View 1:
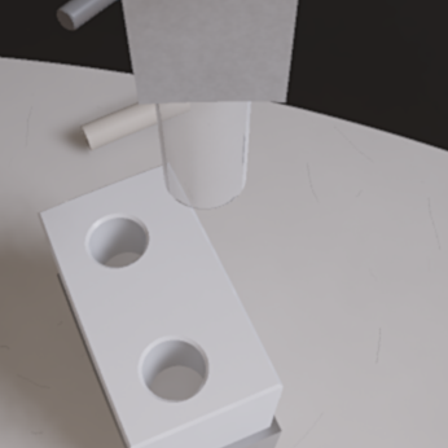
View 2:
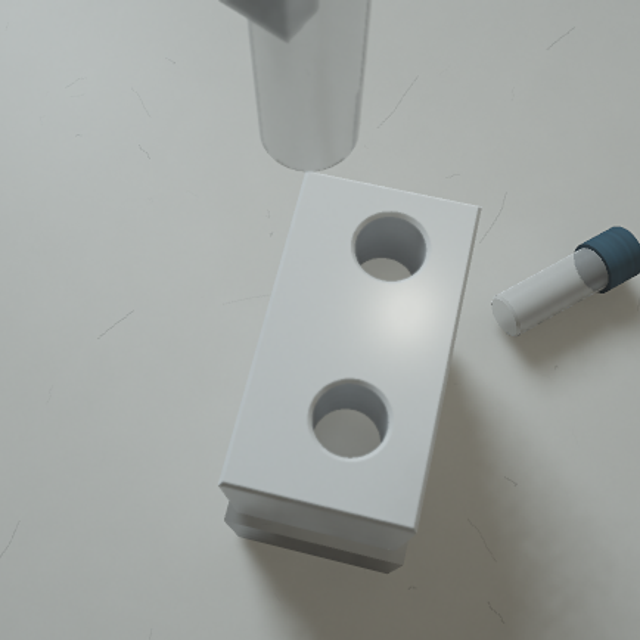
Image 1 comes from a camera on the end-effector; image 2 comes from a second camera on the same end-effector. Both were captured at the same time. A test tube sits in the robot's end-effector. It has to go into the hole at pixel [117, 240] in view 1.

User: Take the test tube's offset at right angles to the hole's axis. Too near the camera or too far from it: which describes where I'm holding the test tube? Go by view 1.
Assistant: Too near the camera.

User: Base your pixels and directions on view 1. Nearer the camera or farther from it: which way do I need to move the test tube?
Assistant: Farther from it.

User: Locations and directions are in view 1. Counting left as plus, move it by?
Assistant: 23.0 mm

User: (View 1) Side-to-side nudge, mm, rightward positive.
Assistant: -23.0 mm

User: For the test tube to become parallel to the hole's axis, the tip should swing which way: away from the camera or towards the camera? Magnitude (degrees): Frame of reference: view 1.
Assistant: 0°
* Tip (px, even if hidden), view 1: [204, 178]
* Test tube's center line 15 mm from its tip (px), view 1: [203, 130]
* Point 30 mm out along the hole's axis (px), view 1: [100, 181]
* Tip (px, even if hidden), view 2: [309, 132]
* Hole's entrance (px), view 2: [350, 419]
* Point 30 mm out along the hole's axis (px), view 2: [358, 378]
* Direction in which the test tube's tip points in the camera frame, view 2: [0.02, 0.28, 0.96]
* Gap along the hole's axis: 57.9 mm
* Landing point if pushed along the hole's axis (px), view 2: [310, 285]
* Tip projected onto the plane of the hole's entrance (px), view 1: [208, 301]
